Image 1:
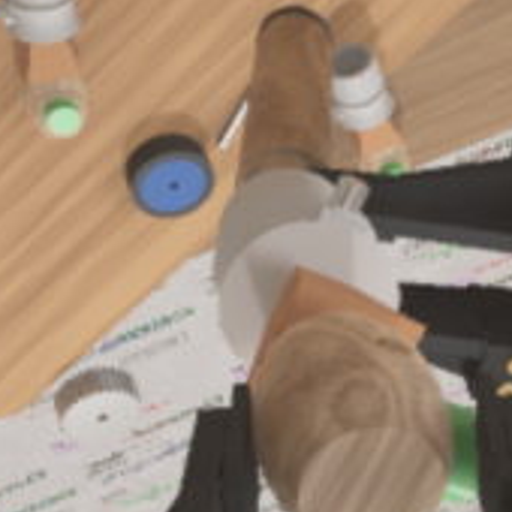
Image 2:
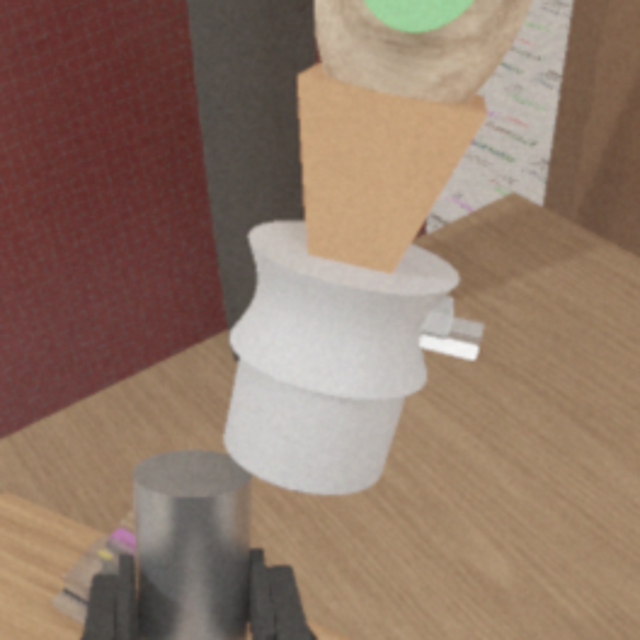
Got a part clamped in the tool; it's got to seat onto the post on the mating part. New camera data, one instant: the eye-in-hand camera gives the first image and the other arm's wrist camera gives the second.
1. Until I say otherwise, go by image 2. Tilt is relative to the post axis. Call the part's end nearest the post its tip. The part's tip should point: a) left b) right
b
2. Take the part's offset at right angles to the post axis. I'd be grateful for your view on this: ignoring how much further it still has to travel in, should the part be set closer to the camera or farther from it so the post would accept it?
closer
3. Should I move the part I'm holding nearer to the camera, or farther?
I should move it nearer.
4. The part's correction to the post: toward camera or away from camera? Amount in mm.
Toward camera, 2.7 mm.
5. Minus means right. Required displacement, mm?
18.3 mm
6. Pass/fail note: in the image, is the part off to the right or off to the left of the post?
Off to the right
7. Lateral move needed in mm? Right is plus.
-18.3 mm
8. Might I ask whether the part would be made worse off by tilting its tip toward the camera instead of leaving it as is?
No
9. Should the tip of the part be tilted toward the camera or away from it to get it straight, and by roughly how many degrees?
Toward the camera, 7°
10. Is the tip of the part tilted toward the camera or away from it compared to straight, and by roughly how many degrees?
Away from the camera, 7°
